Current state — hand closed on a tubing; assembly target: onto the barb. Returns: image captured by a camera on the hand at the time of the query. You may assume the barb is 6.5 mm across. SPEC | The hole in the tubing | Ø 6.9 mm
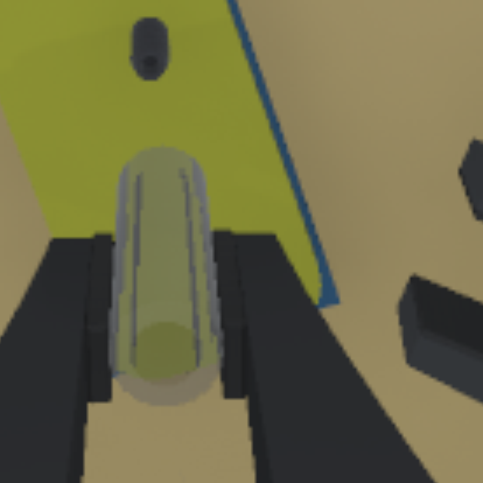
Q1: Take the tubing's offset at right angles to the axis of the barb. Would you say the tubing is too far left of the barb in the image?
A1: No
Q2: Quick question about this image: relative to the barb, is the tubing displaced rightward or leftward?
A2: It's displaced rightward.
